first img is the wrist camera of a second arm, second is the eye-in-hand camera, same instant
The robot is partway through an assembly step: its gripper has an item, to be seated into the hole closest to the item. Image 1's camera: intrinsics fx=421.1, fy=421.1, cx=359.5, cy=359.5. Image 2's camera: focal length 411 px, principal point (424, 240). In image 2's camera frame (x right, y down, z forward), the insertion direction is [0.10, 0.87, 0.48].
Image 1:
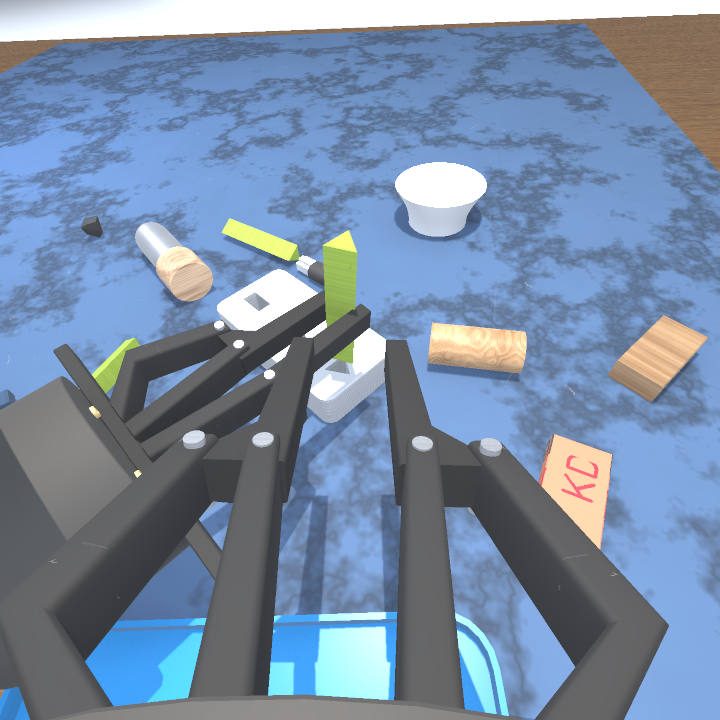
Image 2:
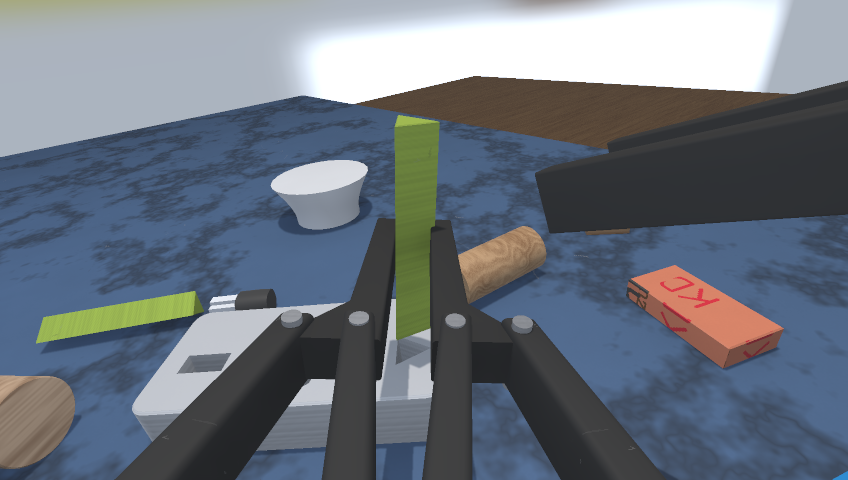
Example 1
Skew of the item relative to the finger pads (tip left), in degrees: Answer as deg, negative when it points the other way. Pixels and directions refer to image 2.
0
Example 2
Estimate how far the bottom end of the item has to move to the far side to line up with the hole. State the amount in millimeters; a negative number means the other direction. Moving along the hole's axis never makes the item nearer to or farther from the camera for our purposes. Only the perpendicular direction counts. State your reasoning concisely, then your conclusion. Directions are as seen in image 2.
Image 2: tip at (408, 328), hole at (408, 349)
Image 1: tip at (342, 355), hole at (339, 366)
Let g be the gap along the axis, d the offset away from image 2's camera, and s the offset to the right in image 2
s ≈ 1.3 mm
In image 2 it looks 7.8 mm out along the axis: 0.73 g + 0.69 d = 7.8
In image 1 it looks 2.7 mm across the axis (right is positive): 0.71 d + 0.7 s = 2.7
Solving: g = 8.3 mm, d = 2.5 mm
Answer: -2.5
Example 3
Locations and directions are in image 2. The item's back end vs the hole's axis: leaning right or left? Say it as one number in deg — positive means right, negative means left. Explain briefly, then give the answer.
Tip at (408, 328)
50 mm back along its center line: (409, 212)
If it were straight, that would be at (391, 213)
The difference has a component of 18.3 px right
At about 3.0 px/mm, that's 18.3 / 3.0 = 6.1 mm
Its back end leans asin(6.1 / 50) = 7° that way, so its tip points left
Answer: 7
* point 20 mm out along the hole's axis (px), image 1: (336, 343)
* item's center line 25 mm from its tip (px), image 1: (342, 327)
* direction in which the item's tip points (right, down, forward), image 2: [-0.03, 0.88, 0.48]
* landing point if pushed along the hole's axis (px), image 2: (410, 344)
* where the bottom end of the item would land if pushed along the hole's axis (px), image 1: (343, 364)
